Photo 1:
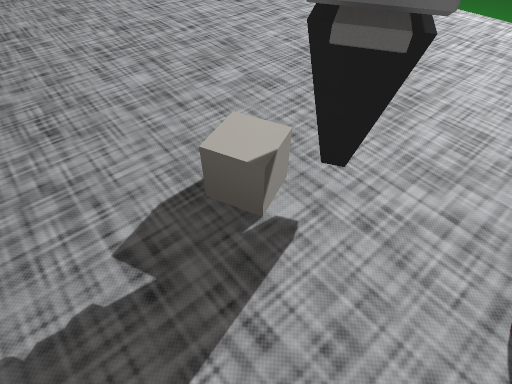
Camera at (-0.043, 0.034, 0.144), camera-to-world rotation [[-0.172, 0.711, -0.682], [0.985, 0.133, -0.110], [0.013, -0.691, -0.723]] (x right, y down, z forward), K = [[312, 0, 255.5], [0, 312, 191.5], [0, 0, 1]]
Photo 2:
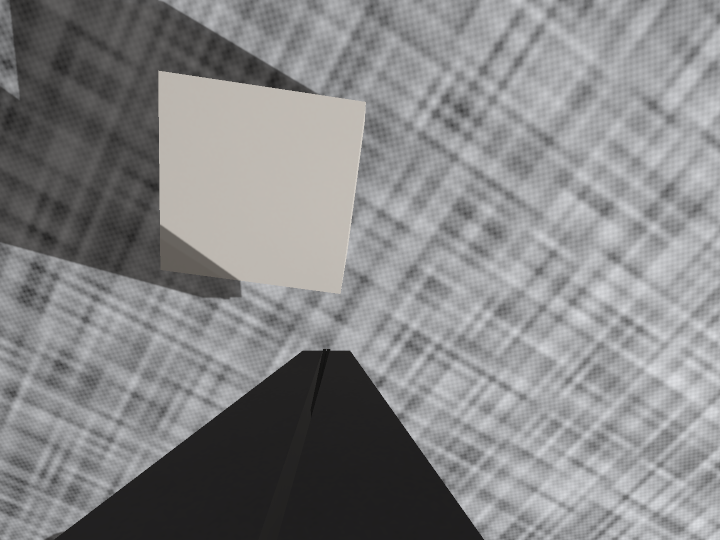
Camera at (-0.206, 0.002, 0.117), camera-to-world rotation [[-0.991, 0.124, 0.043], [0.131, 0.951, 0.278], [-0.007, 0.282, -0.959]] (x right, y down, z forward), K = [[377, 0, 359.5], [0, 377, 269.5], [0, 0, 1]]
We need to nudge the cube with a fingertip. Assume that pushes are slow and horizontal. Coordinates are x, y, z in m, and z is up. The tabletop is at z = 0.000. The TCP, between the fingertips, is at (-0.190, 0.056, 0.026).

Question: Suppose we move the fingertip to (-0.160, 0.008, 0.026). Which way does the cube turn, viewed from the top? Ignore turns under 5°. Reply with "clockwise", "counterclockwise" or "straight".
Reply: clockwise
